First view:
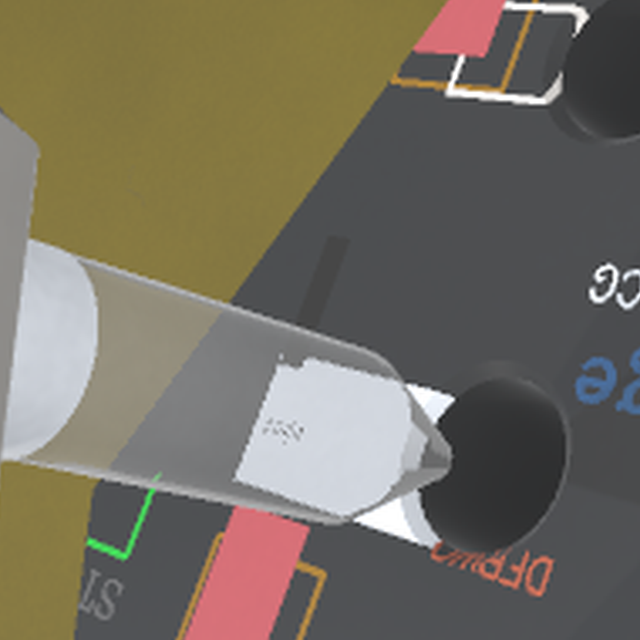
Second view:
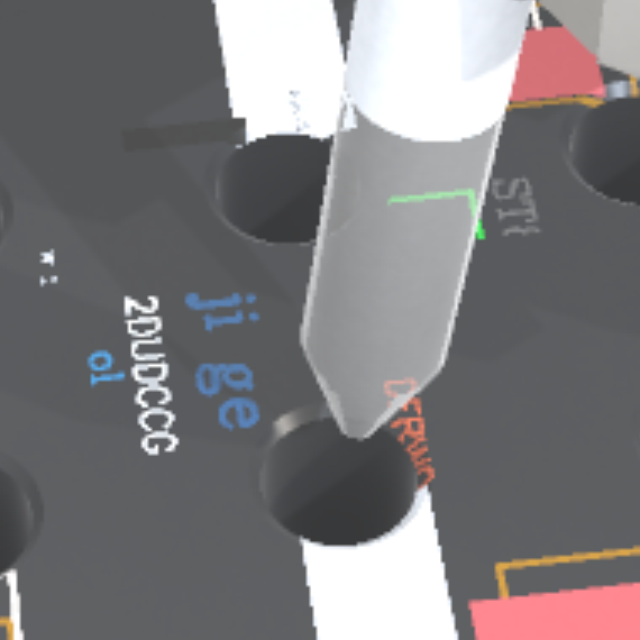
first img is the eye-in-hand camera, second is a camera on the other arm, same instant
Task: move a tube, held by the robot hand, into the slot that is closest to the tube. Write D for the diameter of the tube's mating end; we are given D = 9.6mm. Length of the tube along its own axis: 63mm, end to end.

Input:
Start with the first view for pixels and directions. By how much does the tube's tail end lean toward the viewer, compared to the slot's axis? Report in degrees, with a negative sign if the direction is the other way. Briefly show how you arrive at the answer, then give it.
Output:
Tip at (435, 459)
20 mm back along its center line: (192, 395)
If it were straight, that would be at (192, 346)
The difference has a component of 19.0 px toward the viewer
At about 13.2 px/mm, that's 19.0 / 13.2 = 1.4 mm
Its tail end leans asin(1.4 / 20) = 4° that way, so its tip points away from the viewer
So: +4
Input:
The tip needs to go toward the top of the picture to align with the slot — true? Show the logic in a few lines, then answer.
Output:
Tip at (435, 459), slot at (482, 460)
Gap along the axis ≈ 4.7 mm
Pushed straight in, it lands at (482, 481)
Its miss has a component of 18.8 px toward the bottom of the picture
Scale that way ≈ 16.92 px/mm
Offset = 18.8 / 16.92 = 1.1 mm
So: yes
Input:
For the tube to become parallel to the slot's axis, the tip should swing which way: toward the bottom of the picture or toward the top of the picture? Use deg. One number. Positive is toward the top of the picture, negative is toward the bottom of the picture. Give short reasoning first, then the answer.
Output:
Tip at (435, 459)
20 mm back along its center line: (192, 395)
If it were straight, that would be at (192, 346)
The difference has a component of 44.2 px toward the bottom of the picture
At about 20.45 px/mm, that's 44.2 / 20.45 = 2.2 mm
Its tail end leans asin(2.2 / 20) = 6° that way, so its tip points toward the top of the picture
So: -6
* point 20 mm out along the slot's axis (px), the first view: (256, 352)
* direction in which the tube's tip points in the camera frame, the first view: [0.61, 0.25, 0.75]
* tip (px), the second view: (356, 425)
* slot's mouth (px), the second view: (339, 473)
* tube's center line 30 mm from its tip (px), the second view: (424, 93)
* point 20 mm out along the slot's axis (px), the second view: (345, 290)
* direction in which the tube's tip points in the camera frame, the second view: [-0.07, 0.58, 0.81]
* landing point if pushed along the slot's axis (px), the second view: (355, 465)
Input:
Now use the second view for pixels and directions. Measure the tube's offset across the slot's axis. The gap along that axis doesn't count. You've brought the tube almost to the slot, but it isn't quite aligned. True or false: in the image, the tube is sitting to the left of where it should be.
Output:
False
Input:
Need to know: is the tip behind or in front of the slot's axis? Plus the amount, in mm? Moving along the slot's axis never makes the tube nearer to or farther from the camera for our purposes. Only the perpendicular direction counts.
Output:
behind, 0.8 mm
